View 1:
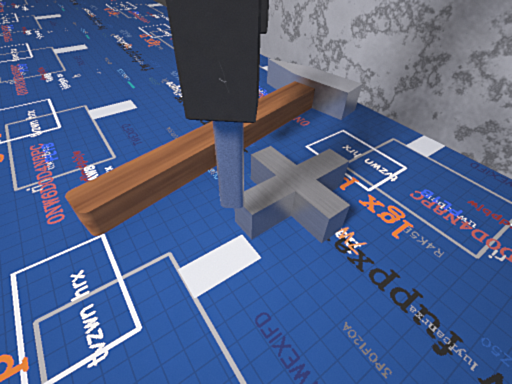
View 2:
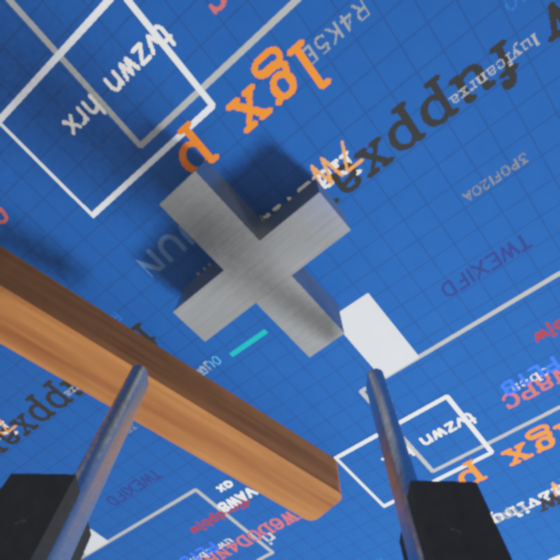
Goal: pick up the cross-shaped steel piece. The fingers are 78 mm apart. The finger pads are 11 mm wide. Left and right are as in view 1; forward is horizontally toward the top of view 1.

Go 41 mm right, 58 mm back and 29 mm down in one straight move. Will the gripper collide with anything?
Yes
